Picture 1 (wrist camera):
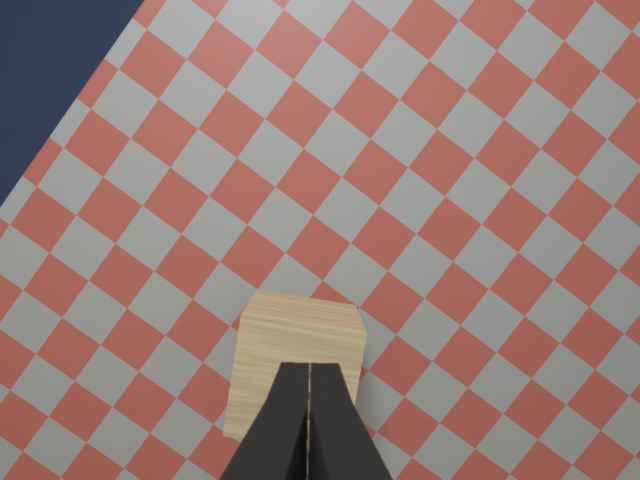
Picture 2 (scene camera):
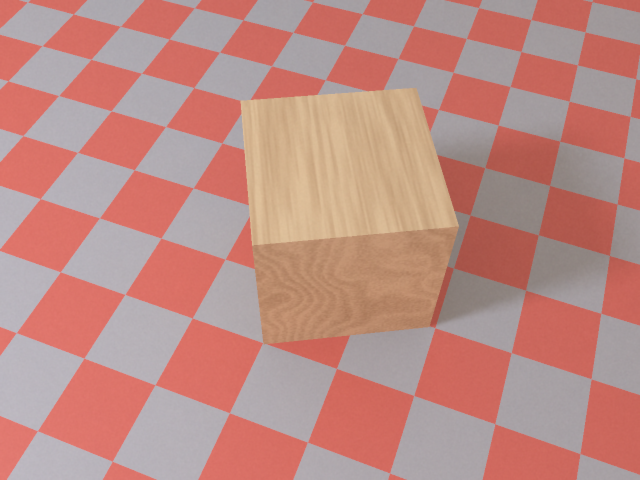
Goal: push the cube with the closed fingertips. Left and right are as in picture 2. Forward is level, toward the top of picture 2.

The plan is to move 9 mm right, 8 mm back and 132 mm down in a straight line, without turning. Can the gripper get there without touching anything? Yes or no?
No
